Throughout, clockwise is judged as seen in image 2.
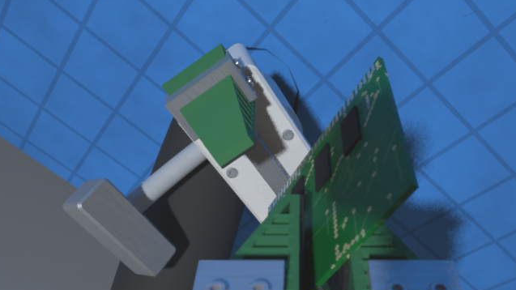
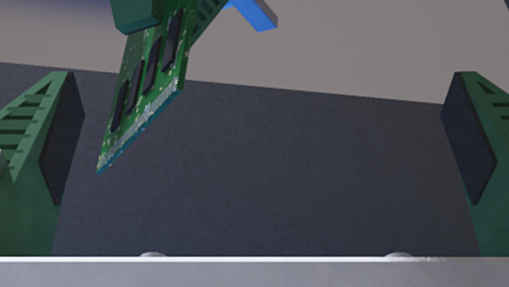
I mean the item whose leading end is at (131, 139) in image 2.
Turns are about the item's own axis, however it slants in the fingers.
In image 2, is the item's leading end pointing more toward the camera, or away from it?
toward
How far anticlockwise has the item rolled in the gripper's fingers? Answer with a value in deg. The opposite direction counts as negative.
30.5
